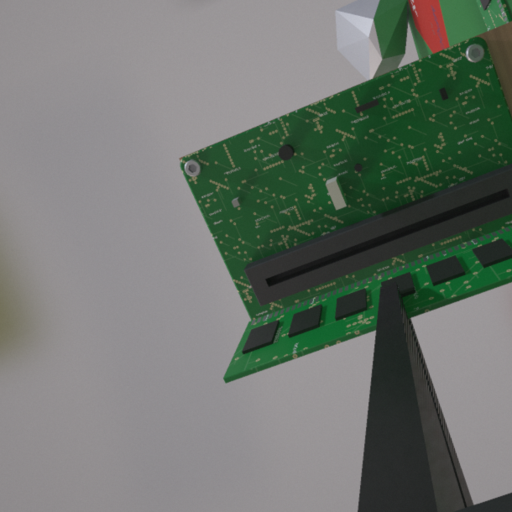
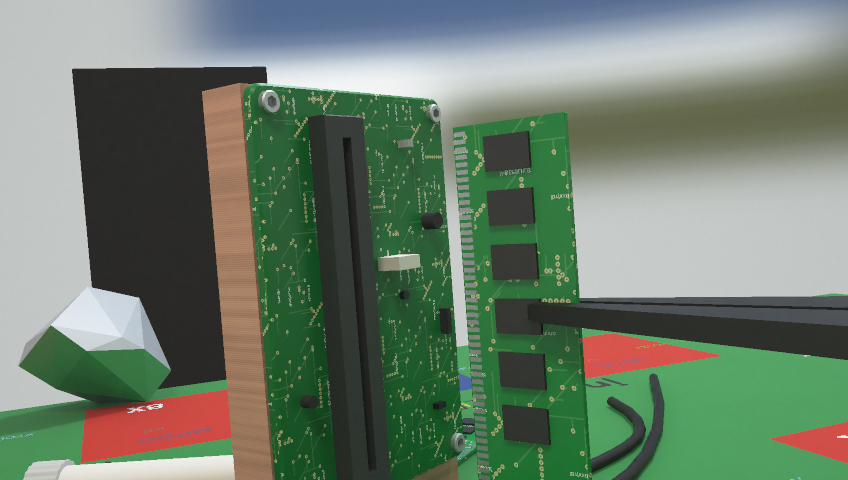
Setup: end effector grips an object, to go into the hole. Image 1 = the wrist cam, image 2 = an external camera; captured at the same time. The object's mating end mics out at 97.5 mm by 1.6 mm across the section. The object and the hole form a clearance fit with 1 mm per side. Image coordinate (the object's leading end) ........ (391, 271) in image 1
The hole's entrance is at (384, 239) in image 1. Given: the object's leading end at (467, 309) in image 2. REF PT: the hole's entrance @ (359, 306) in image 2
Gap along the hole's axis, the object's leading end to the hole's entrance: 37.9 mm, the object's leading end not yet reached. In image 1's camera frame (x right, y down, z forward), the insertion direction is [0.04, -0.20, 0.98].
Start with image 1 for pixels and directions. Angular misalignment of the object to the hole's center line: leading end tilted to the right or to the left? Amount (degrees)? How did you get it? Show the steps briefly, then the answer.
Leading end at (391, 271)
10 mm back along its center line: (393, 283)
If it were straight, that would be at (393, 283)
The difference has a component of 0.0 px to the right
At about 3.41 px/mm, that's 0.0 / 3.41 = 0.0 mm
Its tail end leans asin(0.0 / 10) = 0° that way
Final answer: 0°
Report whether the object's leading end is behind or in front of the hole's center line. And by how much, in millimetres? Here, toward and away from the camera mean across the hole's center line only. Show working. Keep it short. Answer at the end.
Image 1: leading end at (391, 271), hole at (384, 239)
Image 2: leading end at (467, 309), hole at (359, 306)
Let g be the gap along the axis, d the offset away from image 1's camera, and s the offset to the right in image 1
s ≈ 0.4 mm
In image 1 it looks 10.4 mm out along the axis: 0.29 g + 0.96 d = 10.4
In image 2 it looks 28.8 mm out along the axis: 0.75 g - 0.66 d - 0.03 s = 28.8
Solving: g = 37.9 mm, d = -0.6 mm
Final answer: In front, 0.6 mm
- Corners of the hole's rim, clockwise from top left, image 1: (266, 278), (505, 188), (508, 197), (270, 286)
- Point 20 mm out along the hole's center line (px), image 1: (387, 255)
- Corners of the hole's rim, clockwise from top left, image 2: (342, 139), (351, 139), (376, 467), (368, 471)
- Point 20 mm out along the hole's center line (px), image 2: (413, 306)
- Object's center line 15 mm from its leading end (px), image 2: (515, 310)
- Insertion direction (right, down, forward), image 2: [-0.79, 0.03, 0.61]
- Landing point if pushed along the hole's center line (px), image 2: (361, 307)
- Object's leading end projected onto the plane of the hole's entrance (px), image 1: (385, 236)
